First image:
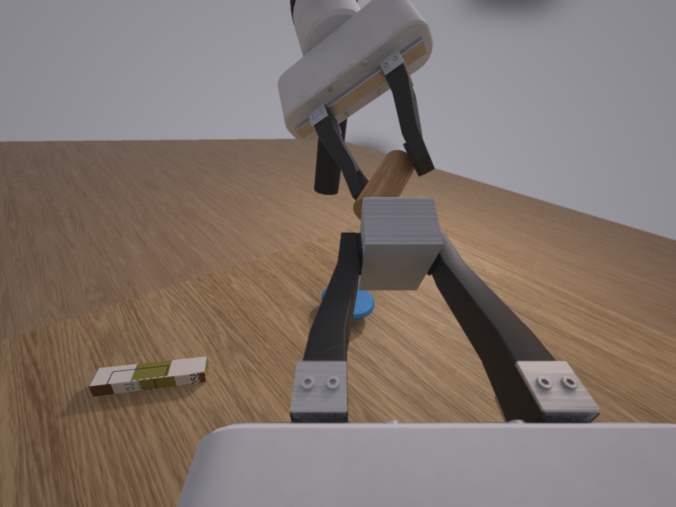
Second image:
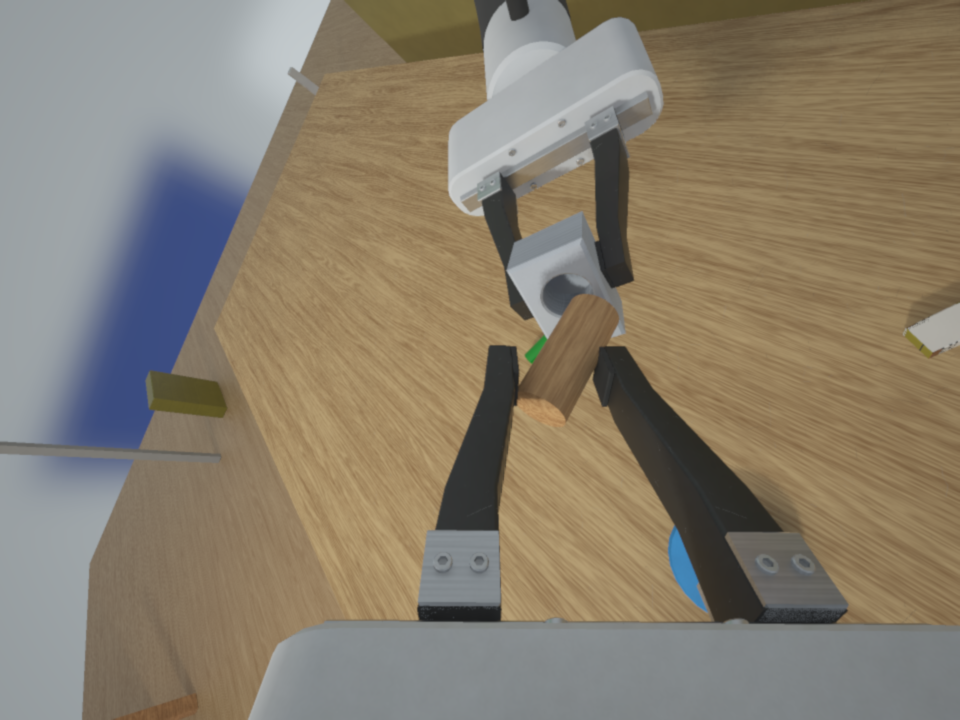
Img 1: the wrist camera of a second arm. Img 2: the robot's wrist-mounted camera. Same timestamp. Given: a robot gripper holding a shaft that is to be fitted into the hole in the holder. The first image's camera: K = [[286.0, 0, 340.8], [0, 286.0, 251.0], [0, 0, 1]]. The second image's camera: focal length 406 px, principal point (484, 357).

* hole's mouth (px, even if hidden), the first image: (388, 222)
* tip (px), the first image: (369, 213)
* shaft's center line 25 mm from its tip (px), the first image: (383, 189)
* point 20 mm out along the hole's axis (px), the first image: (385, 197)
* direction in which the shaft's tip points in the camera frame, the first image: [-0.46, 0.74, -0.50]
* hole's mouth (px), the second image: (567, 297)
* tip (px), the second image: (593, 313)
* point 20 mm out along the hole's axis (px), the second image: (566, 321)
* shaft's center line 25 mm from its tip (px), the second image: (570, 353)
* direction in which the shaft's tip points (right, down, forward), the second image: [0.52, -0.75, 0.41]
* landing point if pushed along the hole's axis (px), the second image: (593, 298)
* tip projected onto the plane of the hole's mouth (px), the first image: (370, 227)

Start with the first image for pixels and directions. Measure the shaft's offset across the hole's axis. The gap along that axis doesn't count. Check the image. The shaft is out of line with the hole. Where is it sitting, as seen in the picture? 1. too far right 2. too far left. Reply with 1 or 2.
2

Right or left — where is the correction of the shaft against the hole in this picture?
Right

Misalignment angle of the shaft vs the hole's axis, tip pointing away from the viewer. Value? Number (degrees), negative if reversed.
-8

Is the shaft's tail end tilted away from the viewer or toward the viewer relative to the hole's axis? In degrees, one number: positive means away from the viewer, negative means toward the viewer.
8

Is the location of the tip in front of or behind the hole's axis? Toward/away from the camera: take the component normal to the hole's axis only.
behind

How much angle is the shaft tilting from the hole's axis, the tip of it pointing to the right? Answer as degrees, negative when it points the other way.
-26

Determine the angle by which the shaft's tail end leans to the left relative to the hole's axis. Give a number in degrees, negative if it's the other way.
-26

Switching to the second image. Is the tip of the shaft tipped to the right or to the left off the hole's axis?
right
